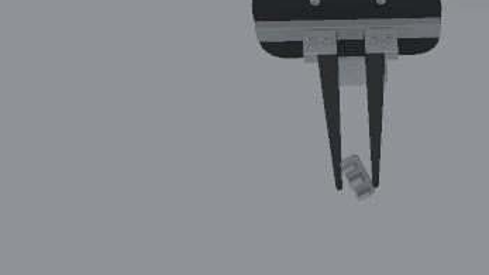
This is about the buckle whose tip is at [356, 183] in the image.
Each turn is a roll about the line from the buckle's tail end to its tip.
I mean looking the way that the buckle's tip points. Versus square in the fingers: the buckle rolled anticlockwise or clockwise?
Clockwise
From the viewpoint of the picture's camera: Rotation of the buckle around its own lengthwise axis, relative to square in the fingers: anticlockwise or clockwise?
Anticlockwise
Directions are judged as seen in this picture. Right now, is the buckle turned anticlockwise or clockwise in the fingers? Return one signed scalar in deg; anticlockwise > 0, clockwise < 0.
25.3
